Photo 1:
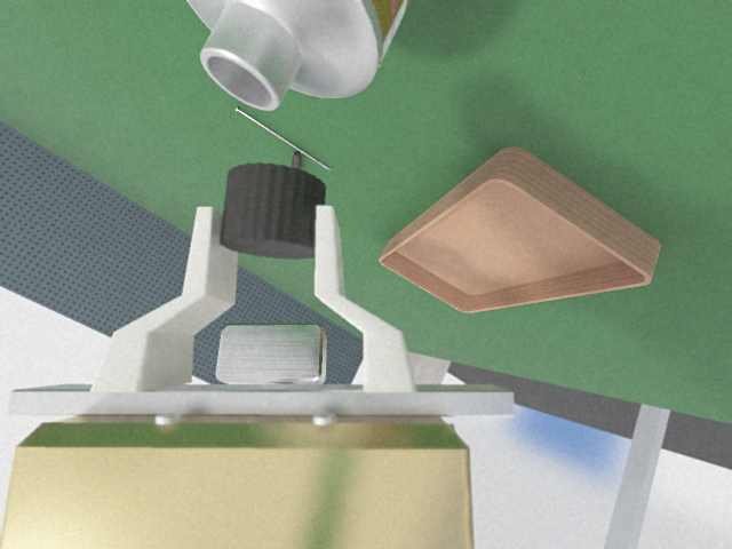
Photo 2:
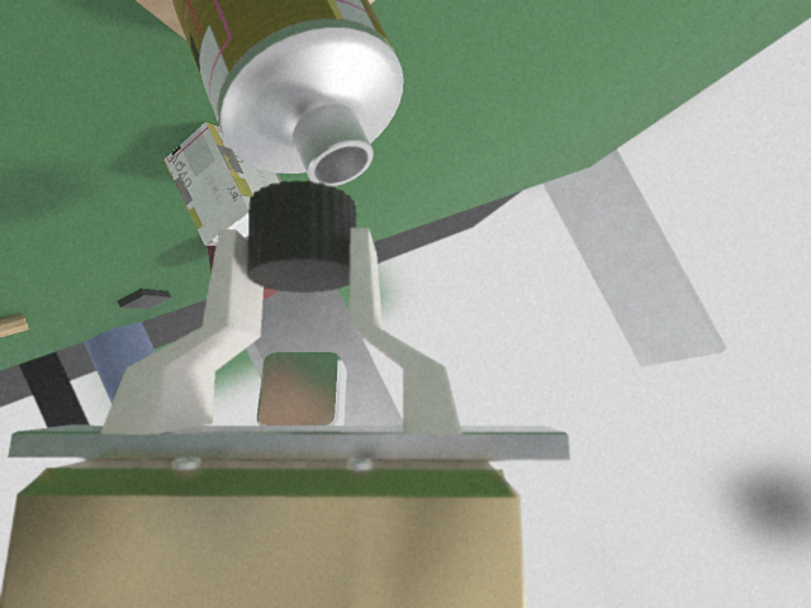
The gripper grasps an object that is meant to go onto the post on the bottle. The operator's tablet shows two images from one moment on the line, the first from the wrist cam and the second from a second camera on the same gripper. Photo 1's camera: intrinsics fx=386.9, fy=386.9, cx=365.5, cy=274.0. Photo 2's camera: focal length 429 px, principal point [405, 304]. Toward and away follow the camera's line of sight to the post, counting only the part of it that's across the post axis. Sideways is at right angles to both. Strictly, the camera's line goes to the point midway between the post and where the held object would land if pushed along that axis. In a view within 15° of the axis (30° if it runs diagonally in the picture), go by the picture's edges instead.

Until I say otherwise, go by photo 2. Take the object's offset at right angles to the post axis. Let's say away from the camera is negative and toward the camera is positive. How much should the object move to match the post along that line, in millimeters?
-14.7 mm
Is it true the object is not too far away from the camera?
Yes
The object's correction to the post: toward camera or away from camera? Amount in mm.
Away from camera, 14.7 mm.
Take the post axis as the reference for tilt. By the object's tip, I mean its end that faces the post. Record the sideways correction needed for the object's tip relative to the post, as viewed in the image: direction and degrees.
Left, 20°
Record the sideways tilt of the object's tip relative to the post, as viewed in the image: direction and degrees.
Right, 20°
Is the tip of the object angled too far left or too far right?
Too far right
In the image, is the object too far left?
Yes
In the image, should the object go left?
No
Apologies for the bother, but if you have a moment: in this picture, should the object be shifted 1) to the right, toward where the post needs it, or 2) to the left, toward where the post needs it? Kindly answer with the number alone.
1
